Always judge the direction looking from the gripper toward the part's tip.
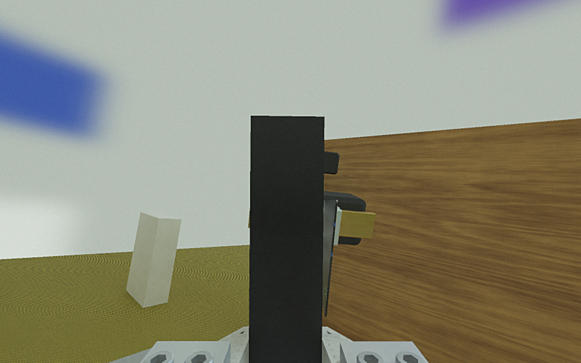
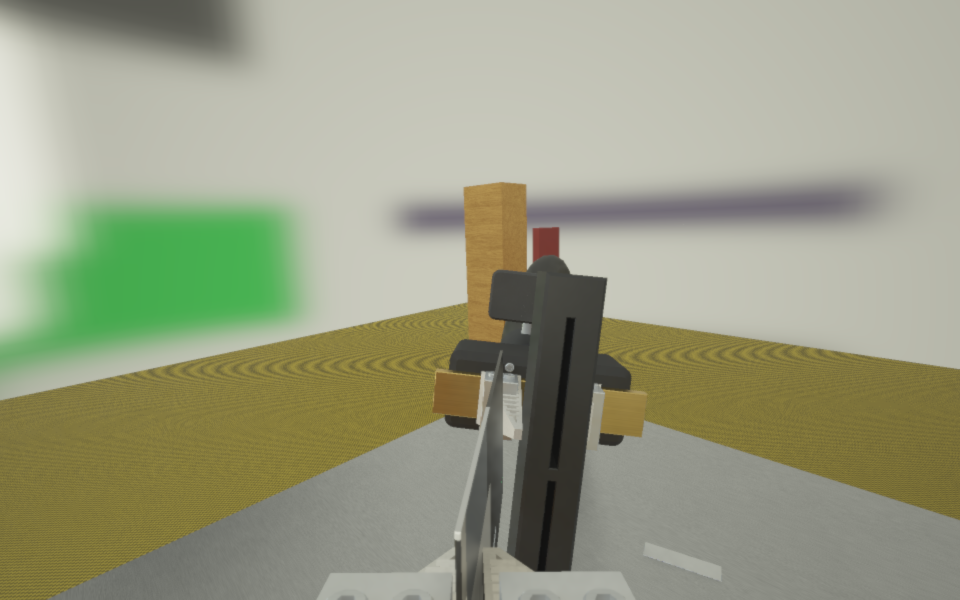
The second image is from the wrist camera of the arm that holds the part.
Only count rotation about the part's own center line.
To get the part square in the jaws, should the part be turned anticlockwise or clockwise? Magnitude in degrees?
Clockwise, 1 degree

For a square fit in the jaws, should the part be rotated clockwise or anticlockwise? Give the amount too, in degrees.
Clockwise, 1 degree
